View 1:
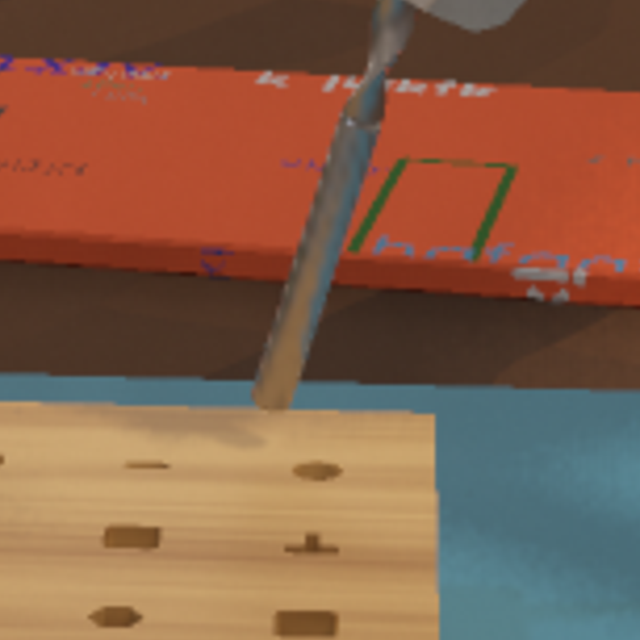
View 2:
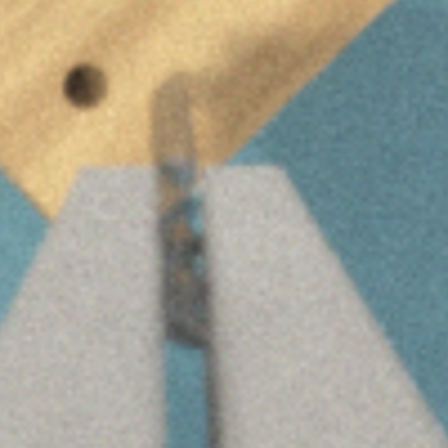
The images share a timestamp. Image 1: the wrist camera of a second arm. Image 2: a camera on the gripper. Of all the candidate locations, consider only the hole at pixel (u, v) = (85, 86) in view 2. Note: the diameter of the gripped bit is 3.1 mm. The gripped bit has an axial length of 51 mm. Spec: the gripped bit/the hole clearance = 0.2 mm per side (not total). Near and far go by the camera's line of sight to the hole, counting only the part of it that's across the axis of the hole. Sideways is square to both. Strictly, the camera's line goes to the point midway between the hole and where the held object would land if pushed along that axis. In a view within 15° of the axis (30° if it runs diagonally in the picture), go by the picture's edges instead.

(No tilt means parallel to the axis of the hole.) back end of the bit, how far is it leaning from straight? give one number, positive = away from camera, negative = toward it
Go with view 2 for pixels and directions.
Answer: -11°
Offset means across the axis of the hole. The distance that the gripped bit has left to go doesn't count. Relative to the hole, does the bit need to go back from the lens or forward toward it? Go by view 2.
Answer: Forward toward the lens, 5.5 mm.
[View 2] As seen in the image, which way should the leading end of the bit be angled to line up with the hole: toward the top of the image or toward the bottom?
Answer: bottom
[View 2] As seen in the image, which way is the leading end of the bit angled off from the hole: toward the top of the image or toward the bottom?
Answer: top
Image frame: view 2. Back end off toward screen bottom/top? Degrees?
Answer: Toward screen bottom, 12°
